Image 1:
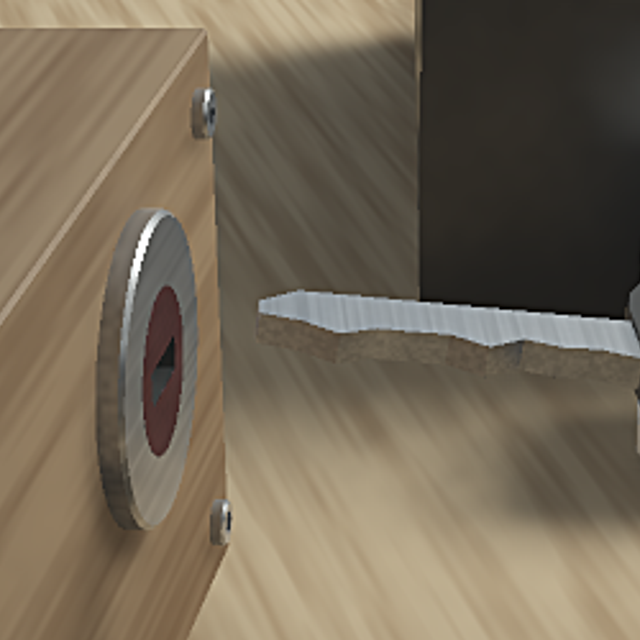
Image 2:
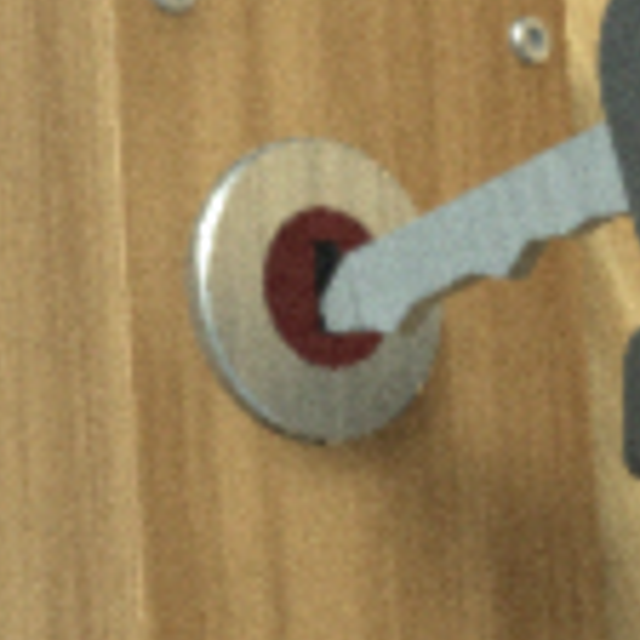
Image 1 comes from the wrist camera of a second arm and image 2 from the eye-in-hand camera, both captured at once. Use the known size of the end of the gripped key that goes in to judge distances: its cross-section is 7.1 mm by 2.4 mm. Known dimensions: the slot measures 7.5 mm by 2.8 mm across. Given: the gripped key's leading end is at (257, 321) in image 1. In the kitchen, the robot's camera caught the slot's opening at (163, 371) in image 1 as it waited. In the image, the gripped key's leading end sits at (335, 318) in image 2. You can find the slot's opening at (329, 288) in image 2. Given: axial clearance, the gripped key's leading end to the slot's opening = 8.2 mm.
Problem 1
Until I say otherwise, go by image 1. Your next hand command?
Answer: Swing the gripped key's tail end 3 degrees toward the top of the picture and 16 degrees nearer to the camera, pivoting on its tip. Shift the gripped key 4.0 mm toward the bottom of the picture and 5.8 mm further from the camera. Then guide it straight in.
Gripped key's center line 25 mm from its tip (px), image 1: (603, 353)
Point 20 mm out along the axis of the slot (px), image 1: (428, 382)
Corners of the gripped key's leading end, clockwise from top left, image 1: (259, 300), (260, 312), (255, 342), (254, 330)
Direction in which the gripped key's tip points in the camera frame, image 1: [-0.99, -0.10, 0.05]
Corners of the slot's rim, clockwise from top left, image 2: (312, 240), (340, 241), (345, 335), (317, 334)
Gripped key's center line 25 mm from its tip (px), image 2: (605, 185)
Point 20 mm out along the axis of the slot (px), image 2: (501, 247)
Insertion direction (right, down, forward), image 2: [-0.58, 0.08, 0.81]
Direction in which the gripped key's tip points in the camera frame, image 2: [-0.68, 0.31, 0.66]
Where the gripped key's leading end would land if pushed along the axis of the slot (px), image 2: (270, 332)
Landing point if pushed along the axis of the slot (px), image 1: (147, 317)
